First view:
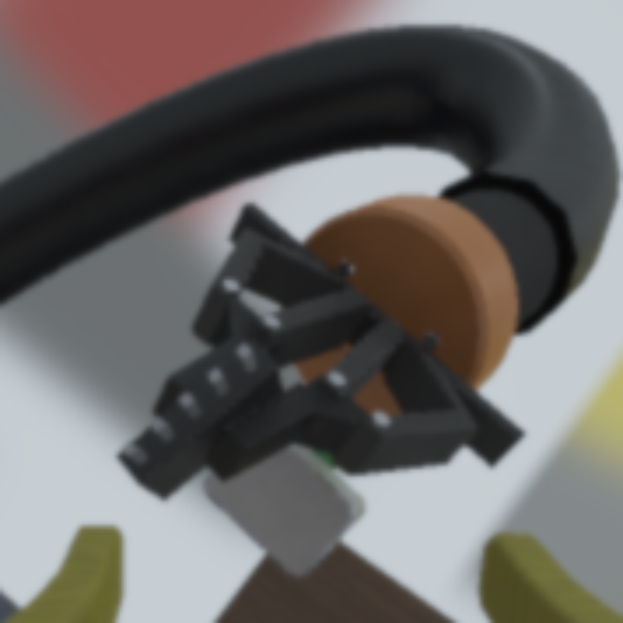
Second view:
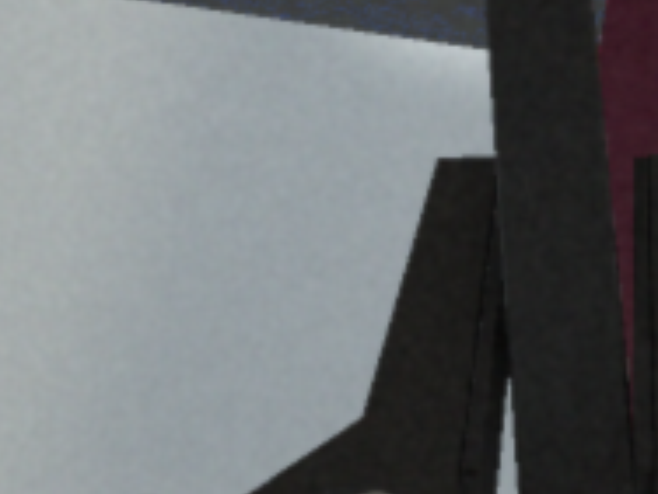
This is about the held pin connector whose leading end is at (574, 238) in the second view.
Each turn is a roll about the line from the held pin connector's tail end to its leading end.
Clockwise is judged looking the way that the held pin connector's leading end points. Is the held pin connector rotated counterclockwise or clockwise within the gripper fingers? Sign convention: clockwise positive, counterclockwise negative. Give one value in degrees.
-6
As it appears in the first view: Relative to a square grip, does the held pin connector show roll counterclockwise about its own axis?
no
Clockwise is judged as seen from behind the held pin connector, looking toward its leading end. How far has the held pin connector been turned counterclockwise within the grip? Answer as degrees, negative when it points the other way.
6
